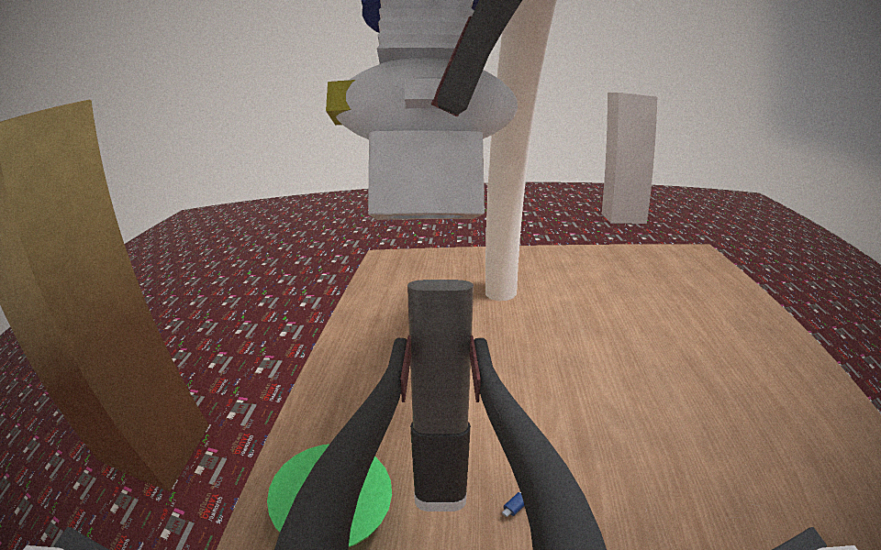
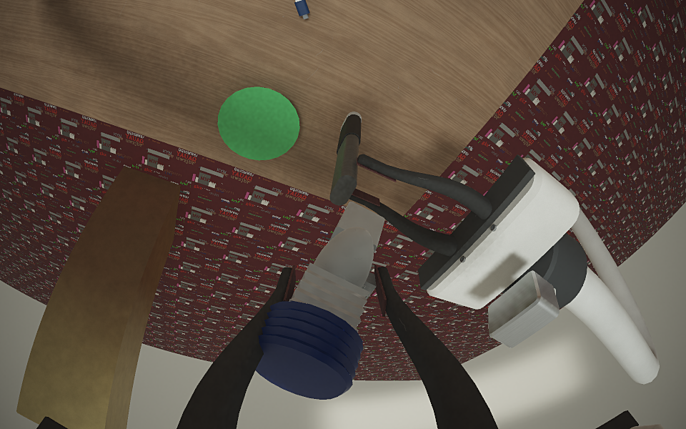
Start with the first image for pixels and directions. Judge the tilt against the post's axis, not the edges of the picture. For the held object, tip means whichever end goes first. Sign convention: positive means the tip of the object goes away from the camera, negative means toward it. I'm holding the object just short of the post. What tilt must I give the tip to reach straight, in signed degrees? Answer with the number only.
13

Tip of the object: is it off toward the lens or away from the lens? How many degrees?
Toward the lens, 13°

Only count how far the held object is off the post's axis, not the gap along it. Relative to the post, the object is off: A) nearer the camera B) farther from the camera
A

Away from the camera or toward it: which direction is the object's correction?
Away from the camera.

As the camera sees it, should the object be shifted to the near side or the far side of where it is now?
the far side

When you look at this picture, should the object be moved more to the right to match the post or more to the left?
right

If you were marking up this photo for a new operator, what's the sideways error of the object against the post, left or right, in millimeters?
Left, 4 mm
